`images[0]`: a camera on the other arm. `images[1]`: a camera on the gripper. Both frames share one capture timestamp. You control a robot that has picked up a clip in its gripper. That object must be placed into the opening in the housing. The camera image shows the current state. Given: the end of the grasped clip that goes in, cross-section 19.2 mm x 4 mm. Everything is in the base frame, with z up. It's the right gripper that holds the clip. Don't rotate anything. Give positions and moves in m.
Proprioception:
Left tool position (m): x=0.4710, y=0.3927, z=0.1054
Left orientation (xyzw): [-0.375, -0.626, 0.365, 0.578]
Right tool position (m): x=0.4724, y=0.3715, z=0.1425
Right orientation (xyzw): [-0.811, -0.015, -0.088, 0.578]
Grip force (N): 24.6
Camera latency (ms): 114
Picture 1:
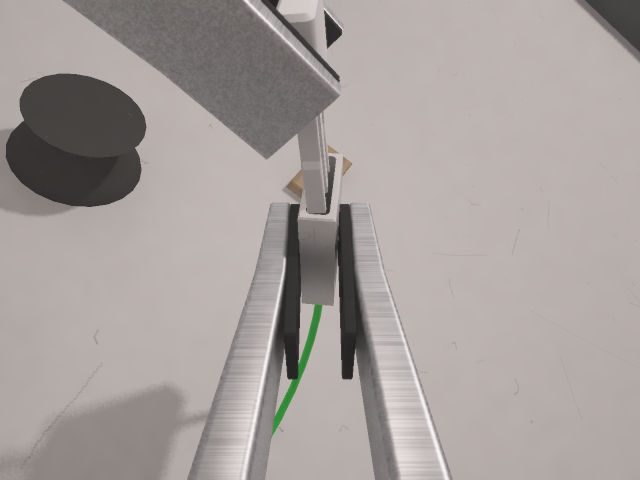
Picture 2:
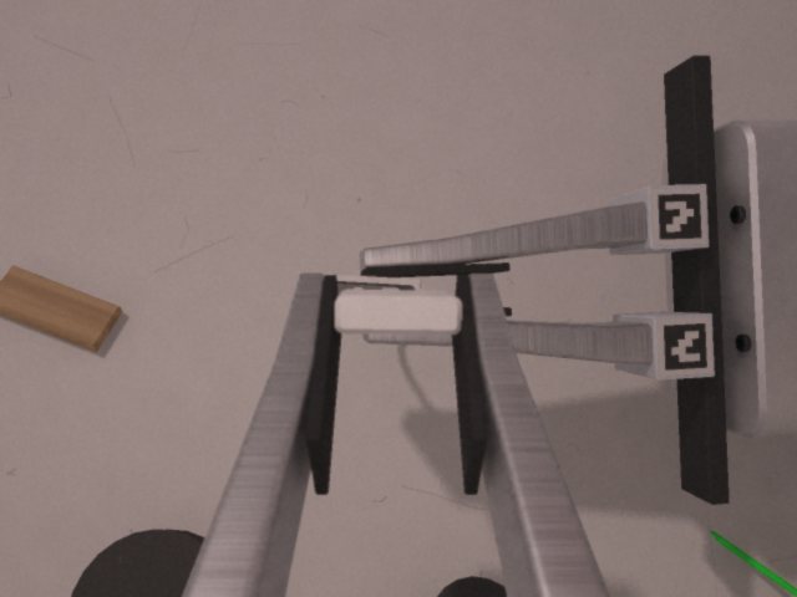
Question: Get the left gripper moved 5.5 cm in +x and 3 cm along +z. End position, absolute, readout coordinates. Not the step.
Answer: x=0.5260, y=0.3927, z=0.1354
